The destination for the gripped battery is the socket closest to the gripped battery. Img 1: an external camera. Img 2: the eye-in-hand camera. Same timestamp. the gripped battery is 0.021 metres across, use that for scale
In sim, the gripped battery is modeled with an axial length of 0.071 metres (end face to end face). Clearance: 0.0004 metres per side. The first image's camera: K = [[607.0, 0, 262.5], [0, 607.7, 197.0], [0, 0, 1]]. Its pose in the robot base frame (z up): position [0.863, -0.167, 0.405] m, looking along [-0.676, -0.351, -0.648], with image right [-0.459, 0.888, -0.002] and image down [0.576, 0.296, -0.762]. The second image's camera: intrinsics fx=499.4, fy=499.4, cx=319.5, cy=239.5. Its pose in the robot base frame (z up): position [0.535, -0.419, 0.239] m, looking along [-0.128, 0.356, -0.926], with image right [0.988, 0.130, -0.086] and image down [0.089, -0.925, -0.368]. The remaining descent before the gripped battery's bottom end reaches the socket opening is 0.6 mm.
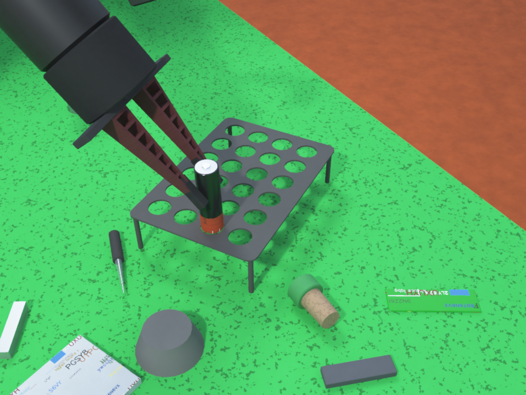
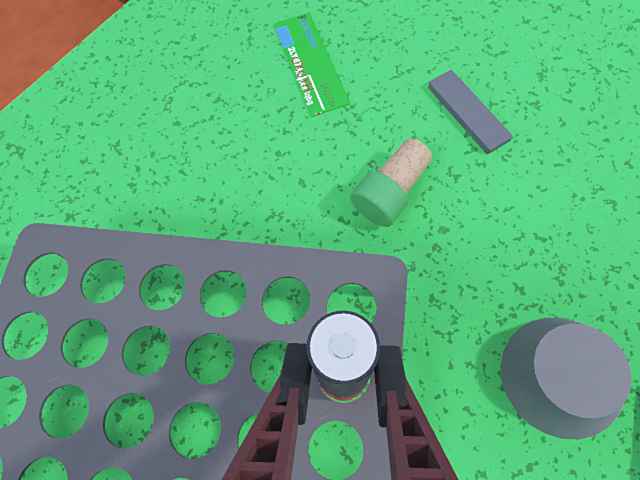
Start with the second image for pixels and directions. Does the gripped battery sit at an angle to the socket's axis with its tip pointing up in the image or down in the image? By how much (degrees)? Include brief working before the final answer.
Tip at (342, 374)
50 mm back along its center line: (343, 356)
If it were straight, that would be at (336, 356)
The difference has a component of 0.6 px down in the image
At about 3.15 px/mm, that's 0.6 / 3.15 = 0.2 mm
Its back end leans asin(0.2 / 50) = 0° that way
=> 0°

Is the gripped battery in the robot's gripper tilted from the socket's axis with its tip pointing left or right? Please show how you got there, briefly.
Tip at (342, 374)
50 mm back along its center line: (343, 356)
If it were straight, that would be at (336, 356)
The difference has a component of 7.1 px right
At about 3.1 px/mm, that's 7.1 / 3.1 = 2.3 mm
Its back end leans asin(2.3 / 50) = 3° that way, so its tip points left
=> left
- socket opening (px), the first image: (212, 226)
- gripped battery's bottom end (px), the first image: (212, 225)
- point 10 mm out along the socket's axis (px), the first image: (211, 218)
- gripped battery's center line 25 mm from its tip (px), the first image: (210, 205)
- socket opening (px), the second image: (343, 374)
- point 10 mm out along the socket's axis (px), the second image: (342, 371)
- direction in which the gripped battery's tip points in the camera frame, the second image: [0.04, 0.37, 0.93]
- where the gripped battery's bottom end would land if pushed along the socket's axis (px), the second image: (342, 374)
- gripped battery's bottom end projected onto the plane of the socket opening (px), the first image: (212, 226)
